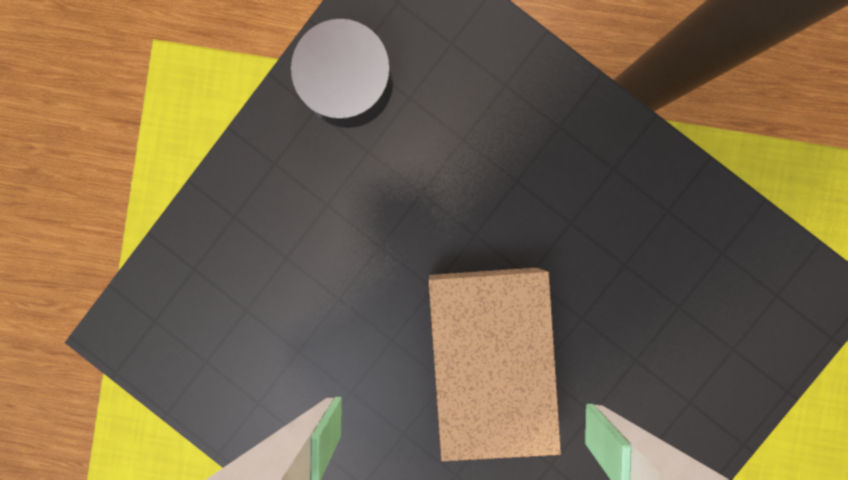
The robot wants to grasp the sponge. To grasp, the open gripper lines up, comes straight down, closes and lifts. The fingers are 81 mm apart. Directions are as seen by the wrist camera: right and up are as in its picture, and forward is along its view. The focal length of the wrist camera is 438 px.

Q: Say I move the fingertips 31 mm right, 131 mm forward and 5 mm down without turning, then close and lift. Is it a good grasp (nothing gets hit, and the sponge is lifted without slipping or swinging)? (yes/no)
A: yes
